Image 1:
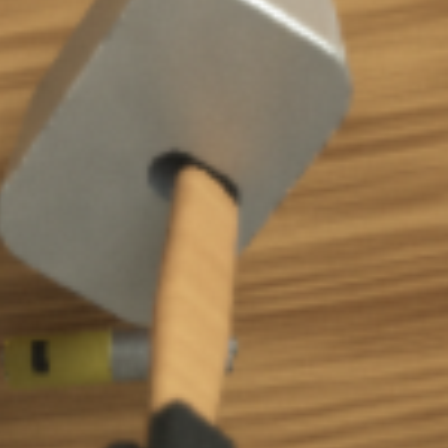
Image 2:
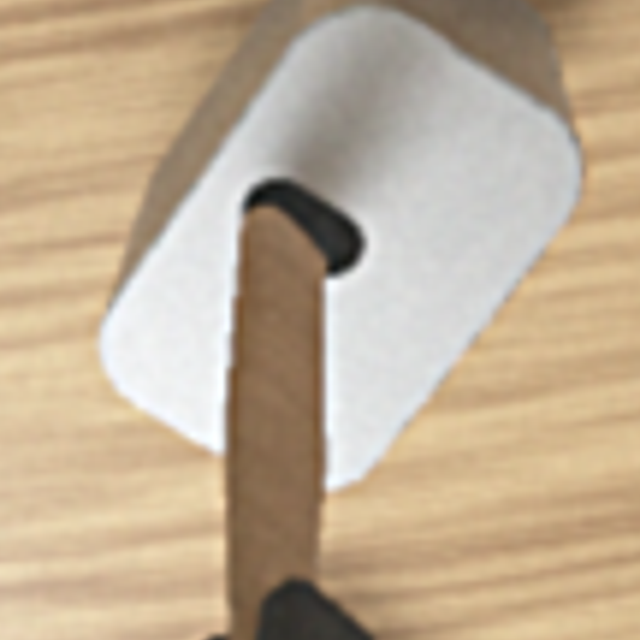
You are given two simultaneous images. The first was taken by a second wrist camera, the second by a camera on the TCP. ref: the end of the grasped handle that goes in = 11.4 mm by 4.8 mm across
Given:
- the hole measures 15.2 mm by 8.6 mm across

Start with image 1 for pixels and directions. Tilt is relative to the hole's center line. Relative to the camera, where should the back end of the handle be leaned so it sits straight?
Away from the camera
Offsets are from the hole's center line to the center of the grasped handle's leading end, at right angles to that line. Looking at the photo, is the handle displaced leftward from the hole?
No
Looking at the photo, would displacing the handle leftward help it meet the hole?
Yes
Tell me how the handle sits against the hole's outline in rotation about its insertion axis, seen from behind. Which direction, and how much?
Clockwise, 13 degrees
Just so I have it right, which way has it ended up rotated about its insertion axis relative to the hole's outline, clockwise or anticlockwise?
Clockwise
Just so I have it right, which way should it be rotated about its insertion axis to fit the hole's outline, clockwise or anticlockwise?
Anticlockwise
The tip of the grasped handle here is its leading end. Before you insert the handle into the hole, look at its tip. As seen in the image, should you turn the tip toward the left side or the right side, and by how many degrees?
The left side, 2 degrees
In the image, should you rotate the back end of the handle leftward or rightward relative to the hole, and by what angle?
Rightward, 2°
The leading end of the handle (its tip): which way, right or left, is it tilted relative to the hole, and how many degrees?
Right, 2°
